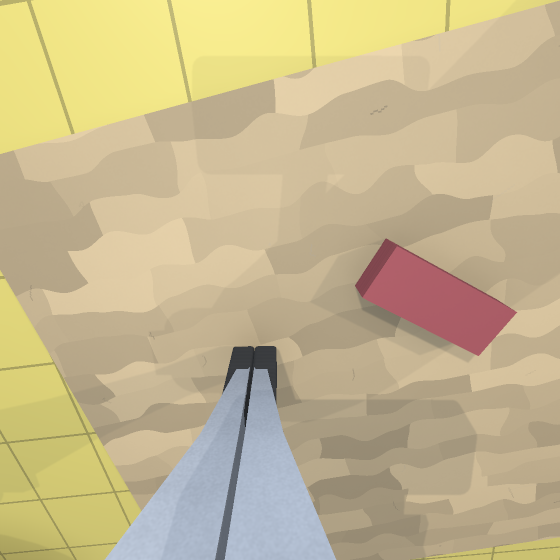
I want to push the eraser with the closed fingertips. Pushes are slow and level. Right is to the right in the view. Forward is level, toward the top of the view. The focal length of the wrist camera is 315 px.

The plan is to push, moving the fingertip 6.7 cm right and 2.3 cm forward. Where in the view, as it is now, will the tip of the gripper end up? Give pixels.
(427, 307)

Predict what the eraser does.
It slides along with almost no turn.
